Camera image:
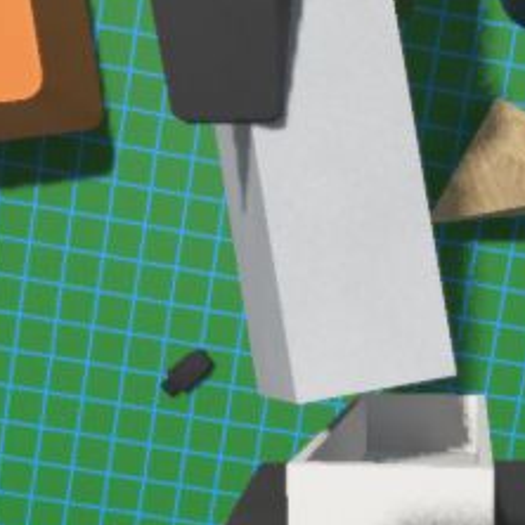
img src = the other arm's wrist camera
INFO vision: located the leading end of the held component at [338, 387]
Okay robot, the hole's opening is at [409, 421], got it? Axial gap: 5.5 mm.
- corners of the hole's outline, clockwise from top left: [366, 394], [476, 395], [478, 465], [304, 461]
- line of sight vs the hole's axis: 79°
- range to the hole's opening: 12.3 cm
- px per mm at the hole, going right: 6.0
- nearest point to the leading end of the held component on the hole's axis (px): [409, 388]
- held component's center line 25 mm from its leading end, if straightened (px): [337, 236]
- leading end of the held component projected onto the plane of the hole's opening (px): [338, 419]

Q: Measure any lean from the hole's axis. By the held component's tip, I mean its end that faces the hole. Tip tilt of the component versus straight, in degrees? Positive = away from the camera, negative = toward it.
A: -5°

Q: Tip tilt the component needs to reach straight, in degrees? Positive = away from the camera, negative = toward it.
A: +5°

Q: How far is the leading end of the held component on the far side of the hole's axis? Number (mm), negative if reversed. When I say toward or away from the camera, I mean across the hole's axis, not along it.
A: 2.0

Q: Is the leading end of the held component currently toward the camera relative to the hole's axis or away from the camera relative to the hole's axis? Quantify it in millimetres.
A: 2.0 mm away

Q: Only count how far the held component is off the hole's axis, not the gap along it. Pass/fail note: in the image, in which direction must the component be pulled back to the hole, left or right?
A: Right

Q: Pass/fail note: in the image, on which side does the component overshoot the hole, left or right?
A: Left

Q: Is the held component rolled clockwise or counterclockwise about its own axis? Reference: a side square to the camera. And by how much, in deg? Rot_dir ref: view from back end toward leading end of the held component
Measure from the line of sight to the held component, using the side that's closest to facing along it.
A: 11° counterclockwise

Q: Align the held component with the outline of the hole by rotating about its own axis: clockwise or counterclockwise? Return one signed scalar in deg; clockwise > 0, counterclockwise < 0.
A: 22

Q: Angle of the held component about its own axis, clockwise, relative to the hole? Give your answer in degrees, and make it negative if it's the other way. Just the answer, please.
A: -22

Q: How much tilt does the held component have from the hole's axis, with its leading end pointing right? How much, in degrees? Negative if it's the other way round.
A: 9

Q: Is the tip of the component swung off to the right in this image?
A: Yes.

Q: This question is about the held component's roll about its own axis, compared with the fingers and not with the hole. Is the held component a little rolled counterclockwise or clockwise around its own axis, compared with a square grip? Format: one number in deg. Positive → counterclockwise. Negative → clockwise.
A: 22
